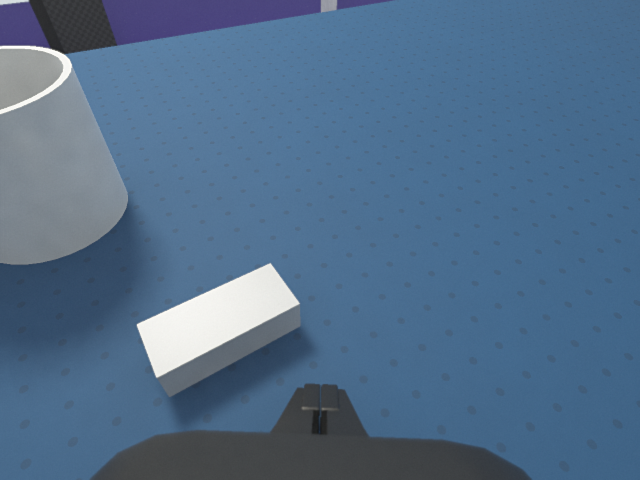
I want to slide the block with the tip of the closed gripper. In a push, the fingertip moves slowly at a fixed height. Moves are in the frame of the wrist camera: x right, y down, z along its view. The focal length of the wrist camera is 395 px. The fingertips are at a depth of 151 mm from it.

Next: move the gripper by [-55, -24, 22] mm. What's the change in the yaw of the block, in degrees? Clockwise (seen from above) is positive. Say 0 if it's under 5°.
36
